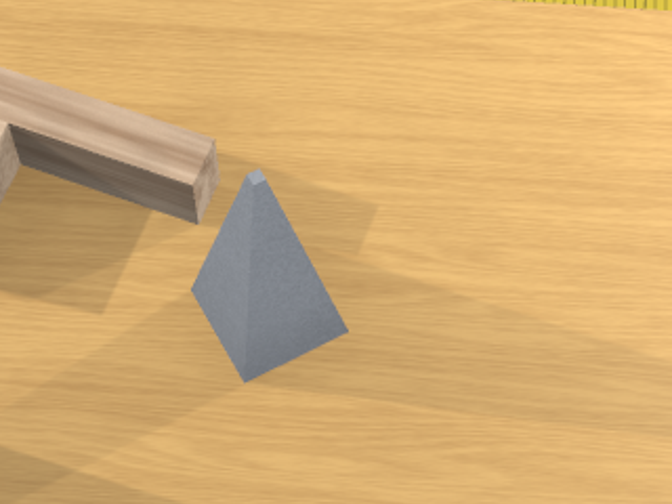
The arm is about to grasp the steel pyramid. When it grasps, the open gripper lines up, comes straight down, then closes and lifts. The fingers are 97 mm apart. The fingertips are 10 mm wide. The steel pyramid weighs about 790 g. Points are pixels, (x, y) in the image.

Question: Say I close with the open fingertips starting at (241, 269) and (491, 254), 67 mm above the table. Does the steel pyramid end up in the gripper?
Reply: No
